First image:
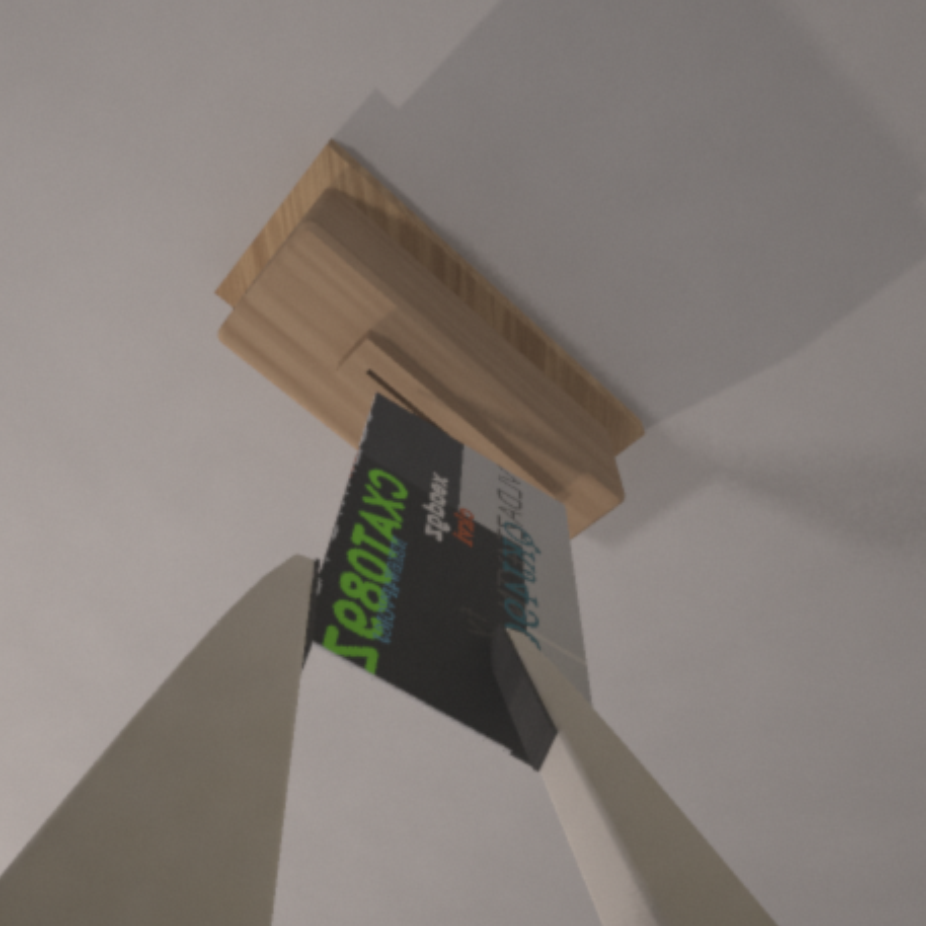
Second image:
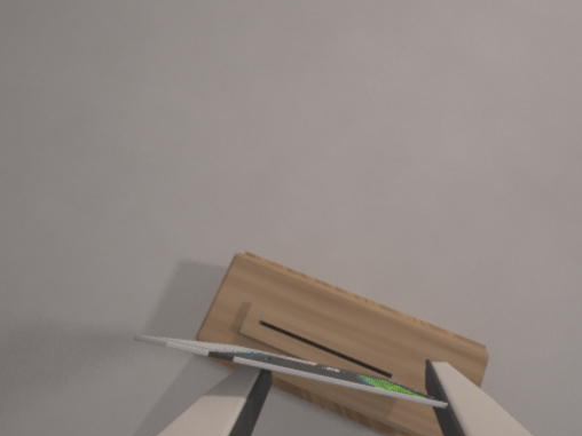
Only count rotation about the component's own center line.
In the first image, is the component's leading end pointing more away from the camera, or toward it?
Away
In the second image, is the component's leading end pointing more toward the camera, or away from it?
Away
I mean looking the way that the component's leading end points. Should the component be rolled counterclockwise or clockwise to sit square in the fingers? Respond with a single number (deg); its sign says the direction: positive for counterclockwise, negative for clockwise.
+11
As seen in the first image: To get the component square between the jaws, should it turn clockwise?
No
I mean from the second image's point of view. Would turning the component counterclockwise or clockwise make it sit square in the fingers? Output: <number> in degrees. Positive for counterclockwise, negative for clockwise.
+11
